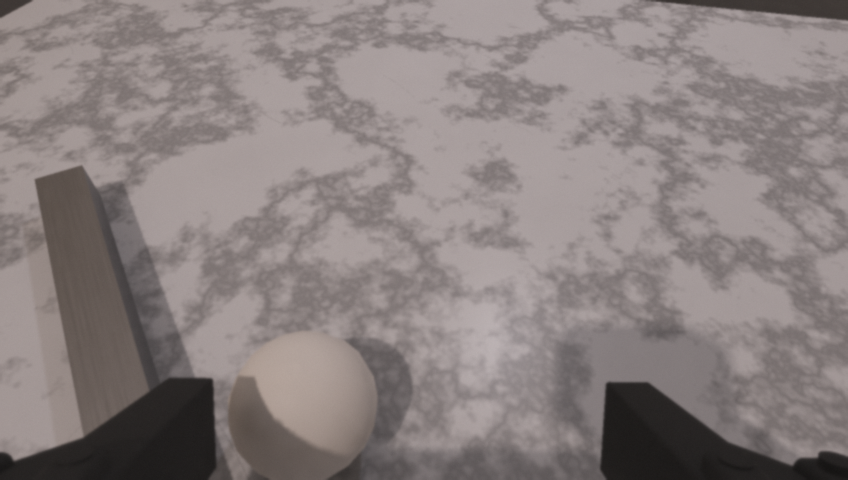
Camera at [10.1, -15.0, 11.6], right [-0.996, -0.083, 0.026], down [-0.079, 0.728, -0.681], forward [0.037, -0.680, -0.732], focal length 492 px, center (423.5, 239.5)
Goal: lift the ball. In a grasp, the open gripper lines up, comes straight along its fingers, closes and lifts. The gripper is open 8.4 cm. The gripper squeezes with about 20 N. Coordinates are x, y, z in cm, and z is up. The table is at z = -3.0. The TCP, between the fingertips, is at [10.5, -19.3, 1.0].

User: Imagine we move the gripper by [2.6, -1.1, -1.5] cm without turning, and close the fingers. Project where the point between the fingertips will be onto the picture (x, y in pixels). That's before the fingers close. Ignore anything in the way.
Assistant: [312, 397]

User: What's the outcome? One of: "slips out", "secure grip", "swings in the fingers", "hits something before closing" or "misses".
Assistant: secure grip

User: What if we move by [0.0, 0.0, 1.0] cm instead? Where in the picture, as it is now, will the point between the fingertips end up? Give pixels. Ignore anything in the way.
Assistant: [410, 404]

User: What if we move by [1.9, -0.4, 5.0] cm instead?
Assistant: [287, 249]

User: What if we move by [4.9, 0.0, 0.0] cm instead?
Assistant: [189, 405]

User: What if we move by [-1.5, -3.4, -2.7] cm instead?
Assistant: [469, 356]

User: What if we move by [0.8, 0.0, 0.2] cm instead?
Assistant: [373, 418]

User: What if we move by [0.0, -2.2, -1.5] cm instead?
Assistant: [418, 366]

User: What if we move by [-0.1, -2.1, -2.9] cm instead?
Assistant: [421, 396]
